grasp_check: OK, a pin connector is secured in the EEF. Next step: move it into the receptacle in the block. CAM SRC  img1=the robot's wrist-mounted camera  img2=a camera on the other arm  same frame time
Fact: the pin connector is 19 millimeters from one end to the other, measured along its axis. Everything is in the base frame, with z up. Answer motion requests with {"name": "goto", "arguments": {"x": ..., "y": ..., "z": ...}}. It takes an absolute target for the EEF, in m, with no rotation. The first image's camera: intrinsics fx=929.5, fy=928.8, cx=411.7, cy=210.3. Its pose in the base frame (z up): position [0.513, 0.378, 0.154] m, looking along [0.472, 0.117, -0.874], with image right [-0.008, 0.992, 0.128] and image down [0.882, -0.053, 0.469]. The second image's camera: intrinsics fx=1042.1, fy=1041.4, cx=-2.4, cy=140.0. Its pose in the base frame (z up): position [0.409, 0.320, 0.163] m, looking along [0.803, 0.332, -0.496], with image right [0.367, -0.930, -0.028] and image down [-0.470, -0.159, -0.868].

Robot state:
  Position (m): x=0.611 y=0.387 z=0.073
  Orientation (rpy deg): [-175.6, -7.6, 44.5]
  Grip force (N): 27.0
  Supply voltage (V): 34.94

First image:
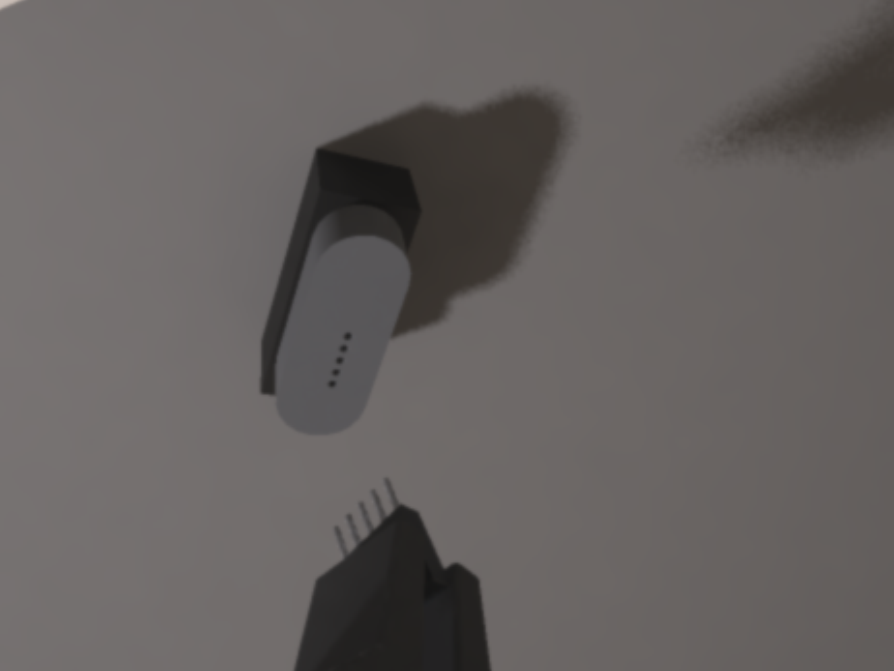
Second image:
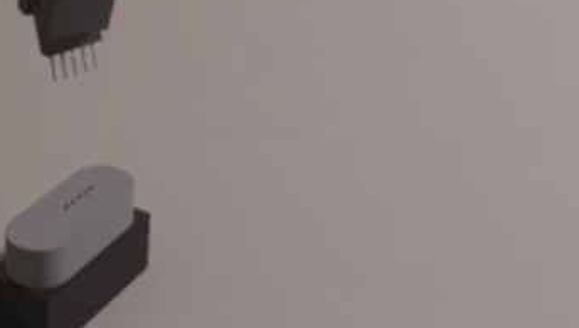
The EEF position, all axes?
x=0.611 y=0.387 z=0.073
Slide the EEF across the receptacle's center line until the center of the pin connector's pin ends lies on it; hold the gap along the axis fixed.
{"name": "goto", "arguments": {"x": 0.611, "y": 0.386, "z": 0.073}}
